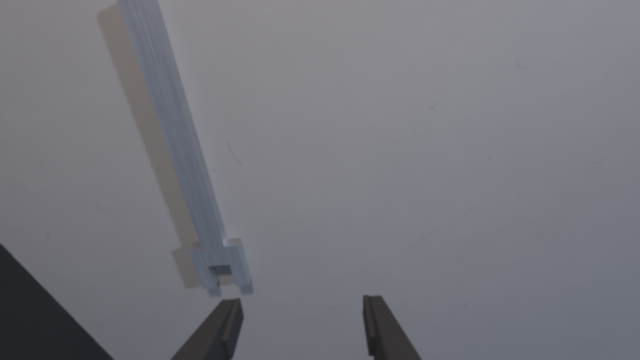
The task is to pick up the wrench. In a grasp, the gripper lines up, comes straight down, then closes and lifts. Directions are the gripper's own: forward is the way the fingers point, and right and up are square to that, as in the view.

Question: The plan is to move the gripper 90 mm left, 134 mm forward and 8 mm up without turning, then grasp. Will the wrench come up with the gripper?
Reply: Yes

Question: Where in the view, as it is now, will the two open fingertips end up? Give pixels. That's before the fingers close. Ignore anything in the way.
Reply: (164, 160) and (221, 159)

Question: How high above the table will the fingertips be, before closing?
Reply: 7 mm

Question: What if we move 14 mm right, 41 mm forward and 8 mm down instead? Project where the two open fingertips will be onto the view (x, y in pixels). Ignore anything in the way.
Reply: (291, 252) and (379, 249)

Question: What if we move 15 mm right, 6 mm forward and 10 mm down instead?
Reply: (288, 313) and (399, 310)

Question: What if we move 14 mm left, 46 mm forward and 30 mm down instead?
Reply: (245, 280) and (325, 278)

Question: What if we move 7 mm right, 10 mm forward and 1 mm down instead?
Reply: (267, 287) and (378, 284)

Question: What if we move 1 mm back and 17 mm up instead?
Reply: (234, 274) and (364, 271)

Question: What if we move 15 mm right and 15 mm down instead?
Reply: (286, 334) and (400, 331)

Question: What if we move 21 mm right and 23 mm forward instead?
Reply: (303, 263) and (405, 260)
